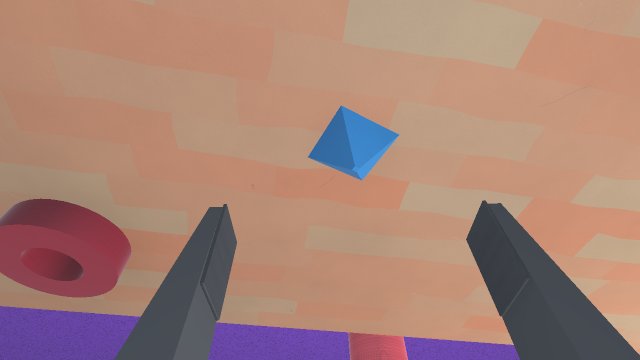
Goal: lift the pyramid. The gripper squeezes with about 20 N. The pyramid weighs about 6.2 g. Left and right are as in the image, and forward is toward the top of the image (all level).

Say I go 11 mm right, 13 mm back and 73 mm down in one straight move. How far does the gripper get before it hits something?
About 67 mm
